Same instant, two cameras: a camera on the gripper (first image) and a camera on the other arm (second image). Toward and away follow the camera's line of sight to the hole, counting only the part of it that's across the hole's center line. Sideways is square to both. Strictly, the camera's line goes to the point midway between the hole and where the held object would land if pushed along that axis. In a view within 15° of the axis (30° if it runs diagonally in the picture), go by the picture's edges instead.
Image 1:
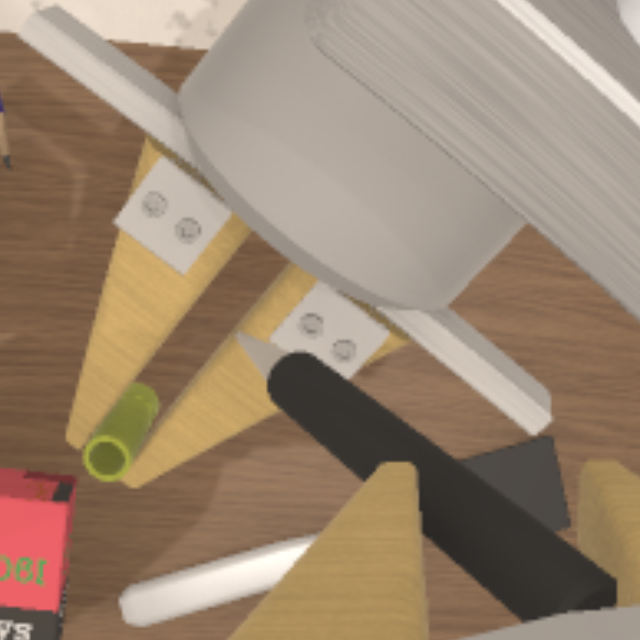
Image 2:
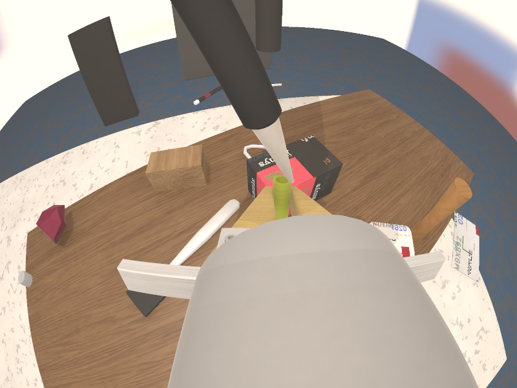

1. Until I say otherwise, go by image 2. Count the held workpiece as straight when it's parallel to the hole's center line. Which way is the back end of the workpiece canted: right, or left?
It's canted left.
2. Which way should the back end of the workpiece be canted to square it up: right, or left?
It should be canted right.
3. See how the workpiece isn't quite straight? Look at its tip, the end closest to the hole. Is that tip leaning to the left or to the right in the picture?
Right
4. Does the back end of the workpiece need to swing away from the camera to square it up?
Yes
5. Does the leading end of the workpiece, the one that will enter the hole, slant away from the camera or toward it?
away
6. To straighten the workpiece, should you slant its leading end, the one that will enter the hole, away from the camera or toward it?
toward
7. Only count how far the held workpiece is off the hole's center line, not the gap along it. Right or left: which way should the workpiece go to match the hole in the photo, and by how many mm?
Left, 3.6 mm
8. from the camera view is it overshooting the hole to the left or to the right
to the right
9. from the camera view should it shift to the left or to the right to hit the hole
to the left
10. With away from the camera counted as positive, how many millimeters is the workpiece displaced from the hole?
-47.3 mm
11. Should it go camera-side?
No.
